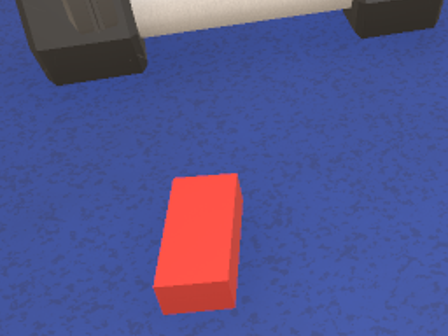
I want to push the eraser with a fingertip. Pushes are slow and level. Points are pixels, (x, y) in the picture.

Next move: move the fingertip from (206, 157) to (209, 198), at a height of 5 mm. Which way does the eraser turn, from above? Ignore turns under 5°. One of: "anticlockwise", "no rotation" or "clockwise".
no rotation
